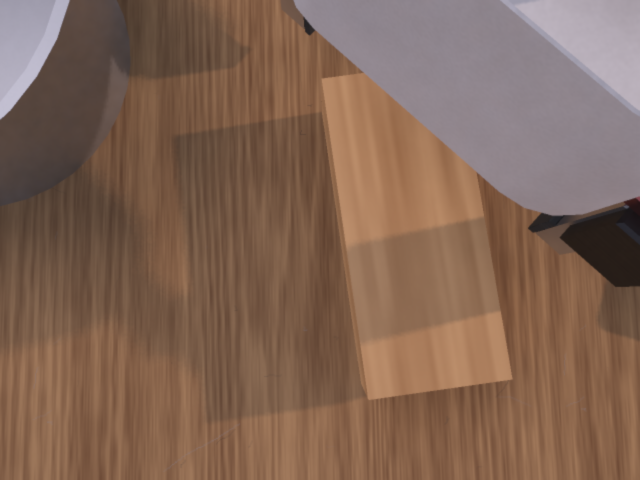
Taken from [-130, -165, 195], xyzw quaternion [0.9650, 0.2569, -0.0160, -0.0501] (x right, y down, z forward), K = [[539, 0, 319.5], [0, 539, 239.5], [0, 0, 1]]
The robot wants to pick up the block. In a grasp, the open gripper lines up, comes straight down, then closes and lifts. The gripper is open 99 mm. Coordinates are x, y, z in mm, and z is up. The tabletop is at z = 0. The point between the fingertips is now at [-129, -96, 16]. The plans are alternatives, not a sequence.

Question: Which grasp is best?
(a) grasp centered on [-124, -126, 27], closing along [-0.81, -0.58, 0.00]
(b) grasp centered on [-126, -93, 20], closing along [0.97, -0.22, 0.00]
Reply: (a)

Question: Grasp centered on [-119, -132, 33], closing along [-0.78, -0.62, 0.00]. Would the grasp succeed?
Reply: No.

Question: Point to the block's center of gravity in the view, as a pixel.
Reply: [406, 230]

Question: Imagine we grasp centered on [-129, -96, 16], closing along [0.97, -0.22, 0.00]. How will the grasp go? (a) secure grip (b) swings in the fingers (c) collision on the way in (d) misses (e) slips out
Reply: e

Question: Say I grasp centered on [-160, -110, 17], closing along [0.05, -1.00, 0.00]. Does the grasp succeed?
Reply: No

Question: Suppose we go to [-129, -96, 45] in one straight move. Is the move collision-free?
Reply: Yes

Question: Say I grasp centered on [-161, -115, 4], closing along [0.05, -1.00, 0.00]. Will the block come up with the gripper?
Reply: No

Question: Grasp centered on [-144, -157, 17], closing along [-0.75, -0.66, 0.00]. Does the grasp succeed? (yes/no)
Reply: no

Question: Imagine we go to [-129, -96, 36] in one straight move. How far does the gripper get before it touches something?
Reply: All the way

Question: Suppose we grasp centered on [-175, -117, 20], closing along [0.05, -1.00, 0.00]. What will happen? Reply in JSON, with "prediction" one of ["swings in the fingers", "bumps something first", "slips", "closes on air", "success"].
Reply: {"prediction": "closes on air"}
